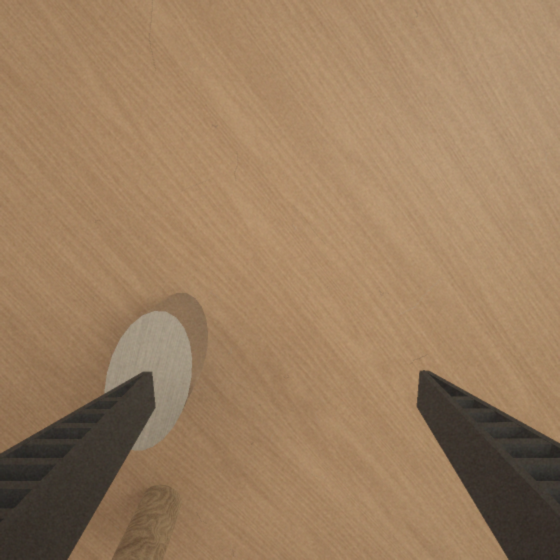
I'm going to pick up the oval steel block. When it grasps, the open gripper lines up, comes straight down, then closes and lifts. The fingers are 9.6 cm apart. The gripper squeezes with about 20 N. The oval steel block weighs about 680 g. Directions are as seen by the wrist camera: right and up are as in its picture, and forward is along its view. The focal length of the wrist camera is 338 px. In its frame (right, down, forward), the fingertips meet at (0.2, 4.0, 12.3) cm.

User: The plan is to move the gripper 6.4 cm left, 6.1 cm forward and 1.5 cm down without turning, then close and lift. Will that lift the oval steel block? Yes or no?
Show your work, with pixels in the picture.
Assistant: Open fingertips: (79, 380) and (254, 379)
Their height above the table: 1.9 cm
Way in: clear.
The fingers overlap it by 1.7 cm from their tips.
Width at the pads: 4.2 cm
Once gripped, the pads press on it about 5° from head-on.
Weight: about 680 g
Center of mass: (160, 367), 0.7 cm horizontally from the middle of where it's gripped
The pads can hold that.
Answer: Yes

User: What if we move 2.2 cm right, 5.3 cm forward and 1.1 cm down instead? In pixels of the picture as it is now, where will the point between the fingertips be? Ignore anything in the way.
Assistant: (326, 376)

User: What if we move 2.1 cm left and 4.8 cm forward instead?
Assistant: (241, 358)

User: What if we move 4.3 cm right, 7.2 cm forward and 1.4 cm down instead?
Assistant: (357, 373)

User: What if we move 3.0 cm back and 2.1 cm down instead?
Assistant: (287, 502)
